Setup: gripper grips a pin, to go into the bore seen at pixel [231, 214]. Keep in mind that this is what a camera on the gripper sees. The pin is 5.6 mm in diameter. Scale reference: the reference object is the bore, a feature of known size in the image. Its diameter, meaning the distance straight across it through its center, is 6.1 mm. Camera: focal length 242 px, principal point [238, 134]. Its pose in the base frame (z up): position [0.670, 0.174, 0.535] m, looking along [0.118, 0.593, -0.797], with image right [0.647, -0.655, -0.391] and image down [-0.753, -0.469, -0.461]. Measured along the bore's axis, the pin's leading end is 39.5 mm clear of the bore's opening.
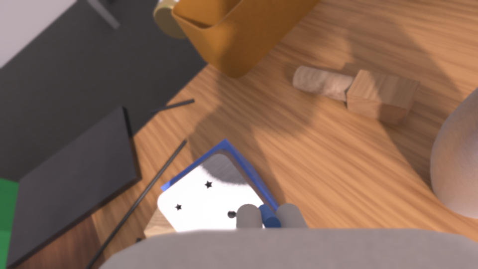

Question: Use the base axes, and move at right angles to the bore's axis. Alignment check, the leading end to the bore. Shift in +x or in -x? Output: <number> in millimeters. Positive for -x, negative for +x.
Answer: 23.9

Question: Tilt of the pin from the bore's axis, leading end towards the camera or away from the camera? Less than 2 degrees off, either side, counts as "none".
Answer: away

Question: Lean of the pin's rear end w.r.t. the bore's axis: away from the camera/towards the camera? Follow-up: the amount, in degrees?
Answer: 12.2 degrees towards

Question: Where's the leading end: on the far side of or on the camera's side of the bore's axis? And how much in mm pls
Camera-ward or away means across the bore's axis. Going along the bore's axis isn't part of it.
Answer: 17.0 mm to the camera's side

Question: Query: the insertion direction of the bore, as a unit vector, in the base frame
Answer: [0.17, 0.62, -0.77]

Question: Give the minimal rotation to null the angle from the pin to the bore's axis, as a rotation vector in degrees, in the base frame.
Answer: [8, -8, -5]

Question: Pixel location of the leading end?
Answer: [263, 210]

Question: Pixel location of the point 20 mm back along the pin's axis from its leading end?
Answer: [268, 218]

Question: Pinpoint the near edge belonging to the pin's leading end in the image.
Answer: [263, 203]

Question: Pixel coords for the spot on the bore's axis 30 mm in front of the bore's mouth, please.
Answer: [229, 237]

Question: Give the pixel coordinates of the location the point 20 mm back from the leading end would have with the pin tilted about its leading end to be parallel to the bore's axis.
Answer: [268, 229]

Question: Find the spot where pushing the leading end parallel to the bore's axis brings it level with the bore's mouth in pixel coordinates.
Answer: [257, 186]
